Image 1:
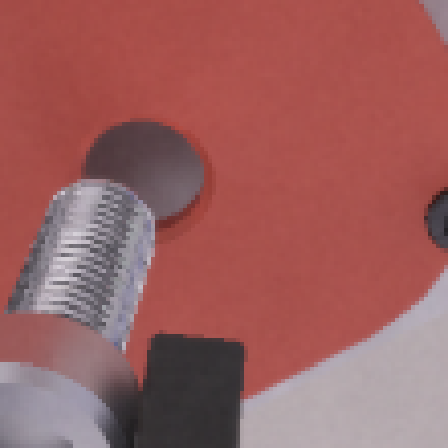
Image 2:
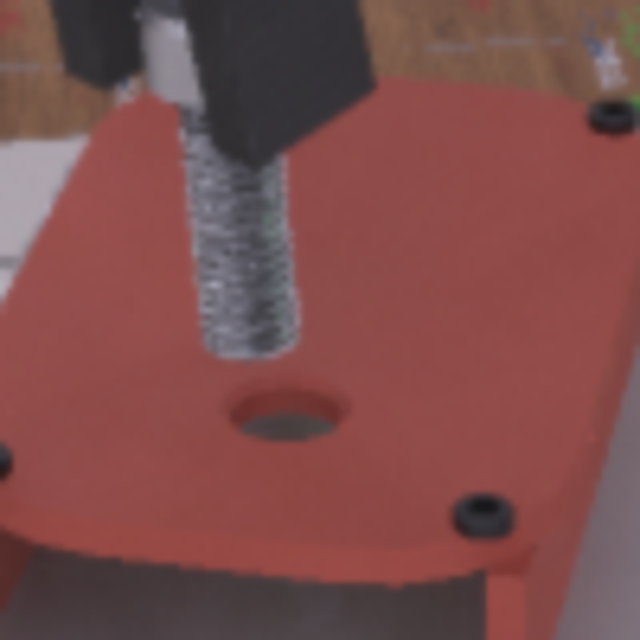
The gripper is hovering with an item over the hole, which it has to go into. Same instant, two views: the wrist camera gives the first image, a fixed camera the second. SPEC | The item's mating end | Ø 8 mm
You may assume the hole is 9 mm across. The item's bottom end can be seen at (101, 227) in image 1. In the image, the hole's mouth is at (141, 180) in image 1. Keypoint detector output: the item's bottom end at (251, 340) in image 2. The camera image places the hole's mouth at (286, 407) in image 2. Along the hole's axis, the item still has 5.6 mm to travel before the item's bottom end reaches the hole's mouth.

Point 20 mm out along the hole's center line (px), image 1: (116, 302)
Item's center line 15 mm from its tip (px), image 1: (64, 331)
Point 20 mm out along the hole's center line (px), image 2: (281, 181)
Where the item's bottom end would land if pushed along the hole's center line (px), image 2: (252, 403)
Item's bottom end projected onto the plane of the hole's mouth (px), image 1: (108, 196)
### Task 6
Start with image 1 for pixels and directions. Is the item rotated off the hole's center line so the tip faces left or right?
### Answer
Right
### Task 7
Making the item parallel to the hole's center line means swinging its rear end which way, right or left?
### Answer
Right
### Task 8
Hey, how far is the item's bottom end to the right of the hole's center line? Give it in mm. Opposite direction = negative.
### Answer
-2.1
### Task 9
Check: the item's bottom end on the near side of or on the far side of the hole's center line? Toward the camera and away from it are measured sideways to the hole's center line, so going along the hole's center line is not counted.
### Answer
Far side
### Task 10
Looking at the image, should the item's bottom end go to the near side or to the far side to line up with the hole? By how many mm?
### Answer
Near side, 1.8 mm
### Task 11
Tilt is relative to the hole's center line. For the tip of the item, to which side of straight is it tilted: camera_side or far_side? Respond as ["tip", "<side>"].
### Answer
["tip", "camera_side"]
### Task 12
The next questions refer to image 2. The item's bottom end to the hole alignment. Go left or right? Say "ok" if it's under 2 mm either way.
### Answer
Right
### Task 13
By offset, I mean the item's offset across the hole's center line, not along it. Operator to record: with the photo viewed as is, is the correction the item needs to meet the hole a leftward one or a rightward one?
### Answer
Rightward
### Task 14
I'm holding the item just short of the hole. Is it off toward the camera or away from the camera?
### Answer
It's off away from the camera.
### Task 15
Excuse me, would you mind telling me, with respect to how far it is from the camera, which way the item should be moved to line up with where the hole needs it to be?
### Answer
Nearer the camera
